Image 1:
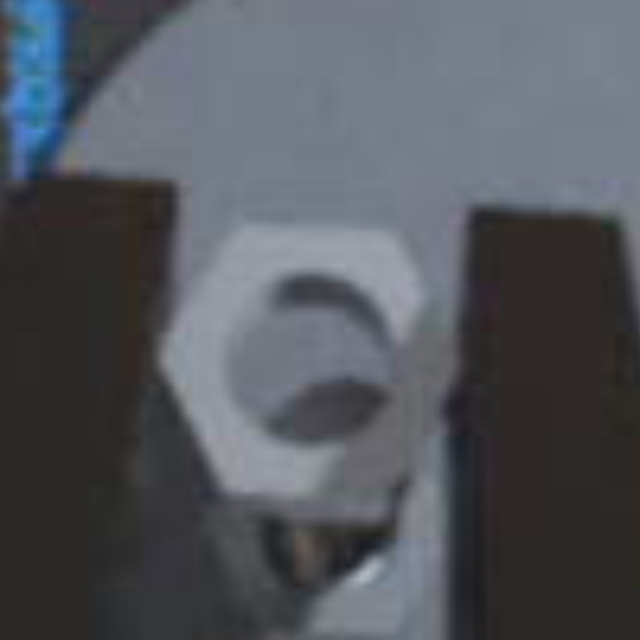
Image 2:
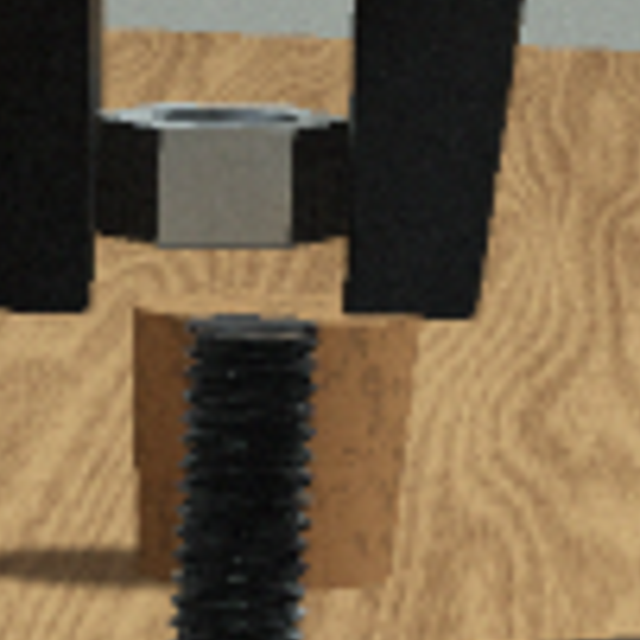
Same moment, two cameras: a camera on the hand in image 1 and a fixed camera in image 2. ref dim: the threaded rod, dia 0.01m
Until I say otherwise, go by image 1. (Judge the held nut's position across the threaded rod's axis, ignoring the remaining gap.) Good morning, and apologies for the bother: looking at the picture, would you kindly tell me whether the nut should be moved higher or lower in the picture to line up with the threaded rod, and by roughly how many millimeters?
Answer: Lower, by 2.6 mm
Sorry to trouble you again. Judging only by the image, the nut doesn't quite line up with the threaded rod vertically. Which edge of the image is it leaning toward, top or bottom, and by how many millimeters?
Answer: Top, 2.6 mm
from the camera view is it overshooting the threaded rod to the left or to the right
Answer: to the left
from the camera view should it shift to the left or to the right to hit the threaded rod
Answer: to the right
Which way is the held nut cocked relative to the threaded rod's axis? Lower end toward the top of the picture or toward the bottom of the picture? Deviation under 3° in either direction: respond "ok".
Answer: ok
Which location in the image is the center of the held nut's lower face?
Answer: (308, 387)
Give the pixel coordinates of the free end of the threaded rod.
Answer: (344, 449)
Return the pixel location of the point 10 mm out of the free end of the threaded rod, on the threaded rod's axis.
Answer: (352, 415)
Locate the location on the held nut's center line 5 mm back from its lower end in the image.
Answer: (309, 371)
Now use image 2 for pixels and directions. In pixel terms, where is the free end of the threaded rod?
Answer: (253, 321)
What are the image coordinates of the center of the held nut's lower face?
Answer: (220, 235)
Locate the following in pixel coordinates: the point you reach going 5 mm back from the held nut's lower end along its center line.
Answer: (222, 165)
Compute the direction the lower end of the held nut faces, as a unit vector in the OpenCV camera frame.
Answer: [-0.04, 1.00, 0.01]
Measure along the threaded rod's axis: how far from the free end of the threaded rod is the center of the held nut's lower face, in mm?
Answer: 5.8 mm
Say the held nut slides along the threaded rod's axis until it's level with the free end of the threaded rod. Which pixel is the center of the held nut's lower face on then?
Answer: (215, 316)
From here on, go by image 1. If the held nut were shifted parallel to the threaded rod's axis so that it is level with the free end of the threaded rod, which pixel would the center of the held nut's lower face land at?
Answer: (305, 408)
